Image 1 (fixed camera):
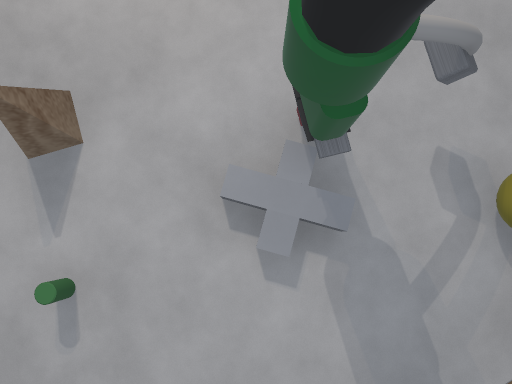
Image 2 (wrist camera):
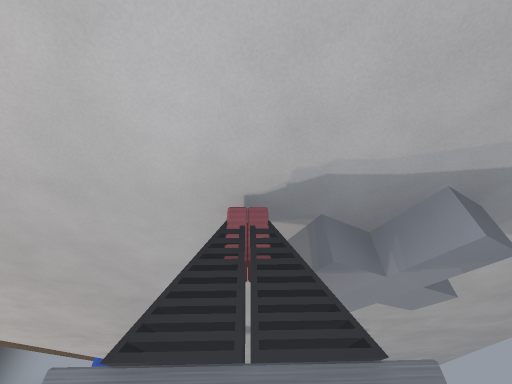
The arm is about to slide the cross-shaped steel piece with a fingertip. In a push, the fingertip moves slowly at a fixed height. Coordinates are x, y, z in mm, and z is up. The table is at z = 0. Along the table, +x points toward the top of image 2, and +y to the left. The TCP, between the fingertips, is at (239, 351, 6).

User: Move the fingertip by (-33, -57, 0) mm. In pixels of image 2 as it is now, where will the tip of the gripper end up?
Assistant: (356, 254)

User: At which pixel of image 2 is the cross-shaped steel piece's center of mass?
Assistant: (373, 269)

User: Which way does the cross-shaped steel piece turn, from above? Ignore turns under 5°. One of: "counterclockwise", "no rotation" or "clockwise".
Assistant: no rotation
